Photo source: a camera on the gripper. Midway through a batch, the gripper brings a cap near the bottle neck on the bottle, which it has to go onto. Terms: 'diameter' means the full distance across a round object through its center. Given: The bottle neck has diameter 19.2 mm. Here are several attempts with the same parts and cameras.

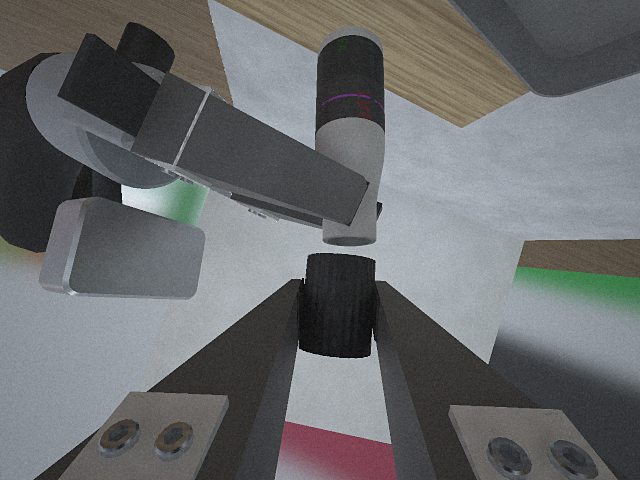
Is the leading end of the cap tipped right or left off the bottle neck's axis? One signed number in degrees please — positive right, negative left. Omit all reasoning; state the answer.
4
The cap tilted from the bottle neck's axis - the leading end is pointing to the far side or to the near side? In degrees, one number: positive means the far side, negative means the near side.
1
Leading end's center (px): [341, 259]
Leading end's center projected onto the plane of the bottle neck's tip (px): [341, 242]
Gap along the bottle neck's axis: 6.0 mm

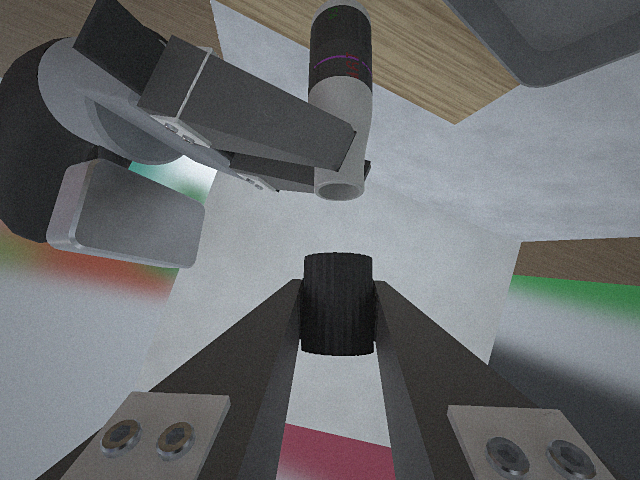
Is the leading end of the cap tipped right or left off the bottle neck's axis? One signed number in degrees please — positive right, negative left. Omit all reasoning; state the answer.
0
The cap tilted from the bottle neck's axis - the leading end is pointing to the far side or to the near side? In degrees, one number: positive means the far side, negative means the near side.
0
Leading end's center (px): [338, 258]
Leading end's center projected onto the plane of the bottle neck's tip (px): [338, 192]
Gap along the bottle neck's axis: 25.6 mm

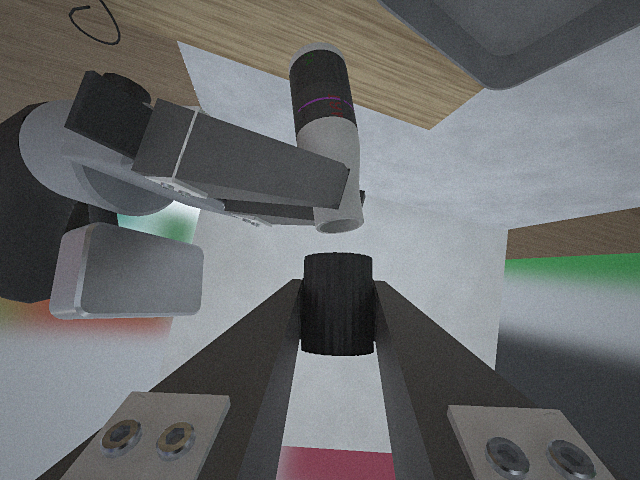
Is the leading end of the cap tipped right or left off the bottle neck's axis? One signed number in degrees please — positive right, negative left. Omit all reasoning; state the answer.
8
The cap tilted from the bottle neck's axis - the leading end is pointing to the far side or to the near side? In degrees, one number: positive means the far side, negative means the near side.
-2
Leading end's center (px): [338, 258]
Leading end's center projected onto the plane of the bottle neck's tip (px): [333, 223]
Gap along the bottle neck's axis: 13.7 mm

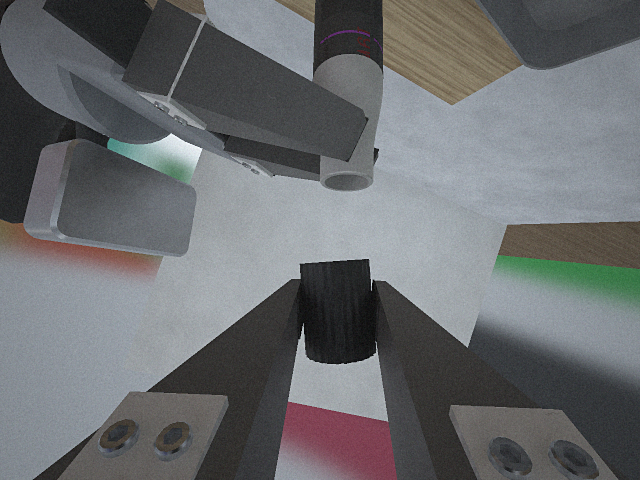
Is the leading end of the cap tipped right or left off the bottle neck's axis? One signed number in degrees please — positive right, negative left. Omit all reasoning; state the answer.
-5
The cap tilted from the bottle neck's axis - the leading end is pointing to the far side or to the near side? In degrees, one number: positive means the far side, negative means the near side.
-5
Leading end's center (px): [334, 261]
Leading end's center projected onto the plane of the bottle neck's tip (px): [335, 185]
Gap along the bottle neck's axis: 28.0 mm

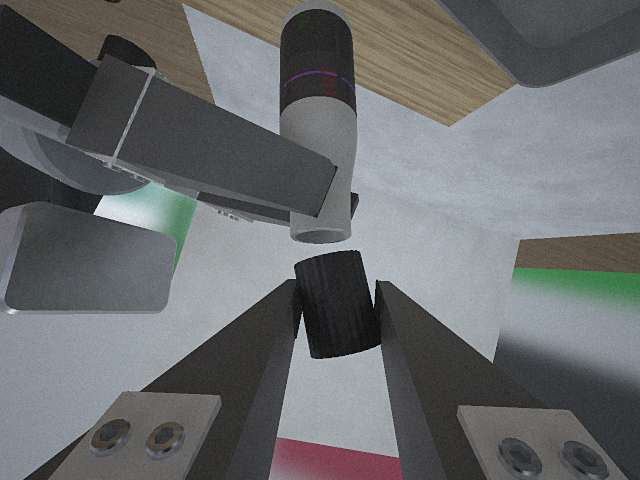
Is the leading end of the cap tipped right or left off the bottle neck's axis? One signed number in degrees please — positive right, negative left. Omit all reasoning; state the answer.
-10
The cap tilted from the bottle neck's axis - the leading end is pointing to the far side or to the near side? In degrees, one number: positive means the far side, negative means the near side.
0
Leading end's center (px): [327, 259]
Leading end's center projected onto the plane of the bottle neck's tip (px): [326, 247]
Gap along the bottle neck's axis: 4.6 mm

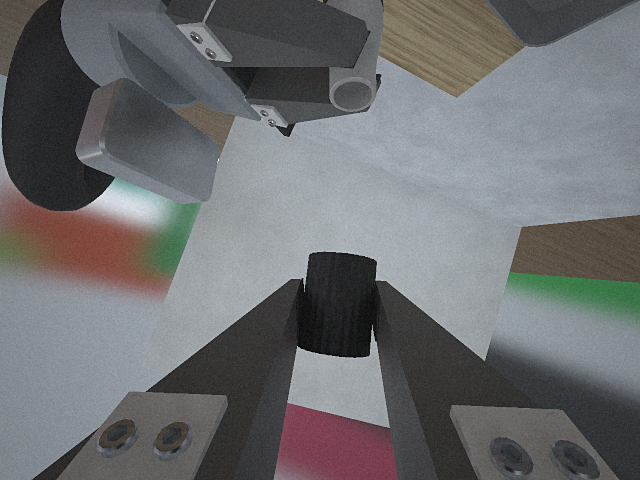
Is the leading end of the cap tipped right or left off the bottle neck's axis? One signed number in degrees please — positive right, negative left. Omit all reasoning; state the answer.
5
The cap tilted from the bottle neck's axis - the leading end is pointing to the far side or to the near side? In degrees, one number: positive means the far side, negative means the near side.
0
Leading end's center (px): [342, 259]
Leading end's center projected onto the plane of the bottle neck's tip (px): [343, 97]
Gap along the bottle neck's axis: 67.3 mm

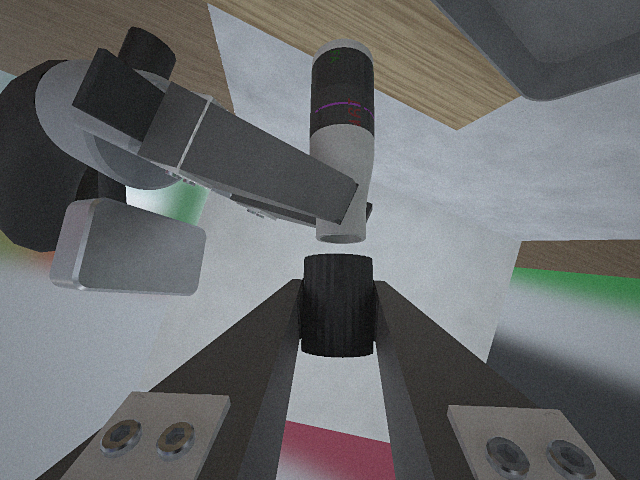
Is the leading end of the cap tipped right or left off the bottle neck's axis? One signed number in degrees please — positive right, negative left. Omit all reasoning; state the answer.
0
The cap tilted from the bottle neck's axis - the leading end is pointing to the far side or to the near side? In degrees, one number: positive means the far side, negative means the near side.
0
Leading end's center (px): [338, 259]
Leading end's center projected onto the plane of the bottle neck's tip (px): [338, 236]
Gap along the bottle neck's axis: 8.2 mm

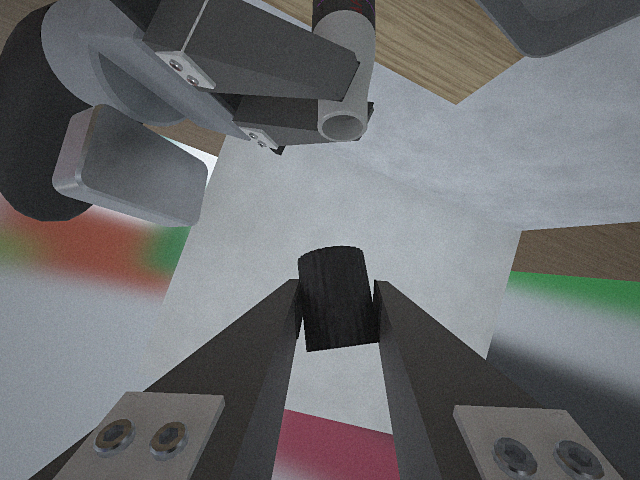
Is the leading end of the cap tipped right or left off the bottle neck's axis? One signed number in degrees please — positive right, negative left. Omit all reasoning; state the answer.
-9
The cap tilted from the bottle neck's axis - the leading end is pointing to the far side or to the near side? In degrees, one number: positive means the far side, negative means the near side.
8
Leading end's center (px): [330, 257]
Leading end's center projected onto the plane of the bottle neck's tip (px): [332, 137]
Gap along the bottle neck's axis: 49.5 mm
